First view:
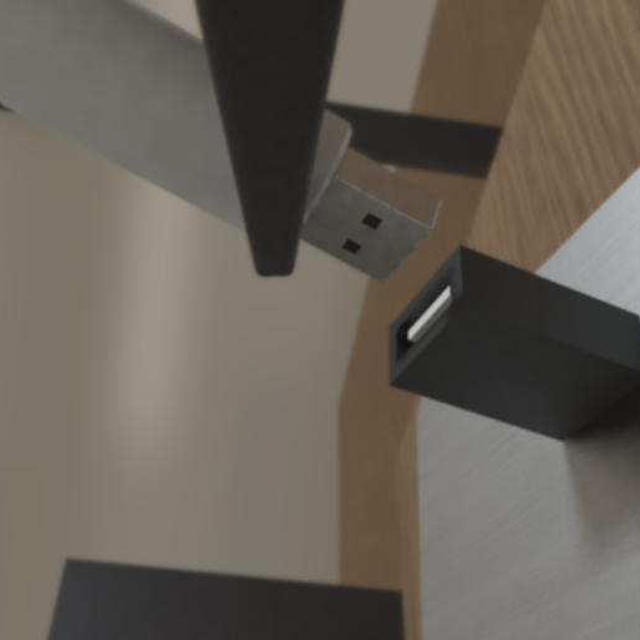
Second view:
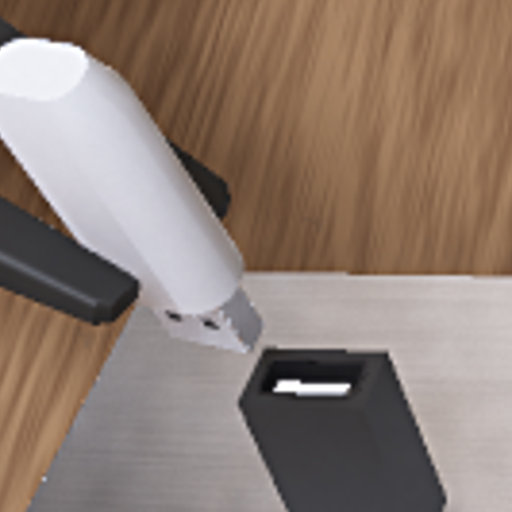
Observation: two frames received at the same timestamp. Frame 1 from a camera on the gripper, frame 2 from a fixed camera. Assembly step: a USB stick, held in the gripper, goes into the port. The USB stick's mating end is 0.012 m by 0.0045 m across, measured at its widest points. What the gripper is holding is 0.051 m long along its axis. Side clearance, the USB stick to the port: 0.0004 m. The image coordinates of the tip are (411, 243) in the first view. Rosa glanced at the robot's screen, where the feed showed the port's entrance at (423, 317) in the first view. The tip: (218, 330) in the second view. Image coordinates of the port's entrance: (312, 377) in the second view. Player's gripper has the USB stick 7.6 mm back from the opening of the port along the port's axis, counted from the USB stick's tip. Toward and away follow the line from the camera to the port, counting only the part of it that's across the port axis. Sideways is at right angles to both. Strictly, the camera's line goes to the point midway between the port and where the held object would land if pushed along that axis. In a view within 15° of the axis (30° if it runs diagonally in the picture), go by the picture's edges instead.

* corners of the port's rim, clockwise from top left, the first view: (450, 269), (452, 302), (397, 362), (396, 330)
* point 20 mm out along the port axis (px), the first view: (273, 263)
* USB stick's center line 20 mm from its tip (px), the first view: (250, 155)
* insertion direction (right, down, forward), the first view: [0.90, 0.26, 0.34]
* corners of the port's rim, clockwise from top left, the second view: (273, 360), (366, 363), (352, 394), (258, 391)
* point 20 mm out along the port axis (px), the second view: (260, 258)
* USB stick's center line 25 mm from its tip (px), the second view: (134, 211)
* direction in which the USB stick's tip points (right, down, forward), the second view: [0.29, 0.56, 0.77]
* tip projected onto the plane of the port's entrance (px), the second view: (238, 374)
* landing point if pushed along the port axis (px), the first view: (469, 265)

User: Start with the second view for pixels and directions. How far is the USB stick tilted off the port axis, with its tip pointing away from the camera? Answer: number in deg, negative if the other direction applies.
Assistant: +9.9

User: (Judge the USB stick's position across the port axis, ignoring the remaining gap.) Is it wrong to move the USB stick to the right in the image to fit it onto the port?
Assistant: No

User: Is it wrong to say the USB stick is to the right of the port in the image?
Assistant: Yes

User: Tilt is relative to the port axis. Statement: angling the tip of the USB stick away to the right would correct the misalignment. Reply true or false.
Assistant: false

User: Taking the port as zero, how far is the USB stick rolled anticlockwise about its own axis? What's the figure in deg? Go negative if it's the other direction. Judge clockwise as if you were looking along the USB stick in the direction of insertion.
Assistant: -10.5

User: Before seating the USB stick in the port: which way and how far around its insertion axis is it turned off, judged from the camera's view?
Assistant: clockwise 10.5°

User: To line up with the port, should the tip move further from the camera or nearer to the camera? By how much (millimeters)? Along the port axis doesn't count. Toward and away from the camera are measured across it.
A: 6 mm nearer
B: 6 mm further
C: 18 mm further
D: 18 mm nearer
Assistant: A

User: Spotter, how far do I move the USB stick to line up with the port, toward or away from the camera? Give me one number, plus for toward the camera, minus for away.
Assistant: +6 mm
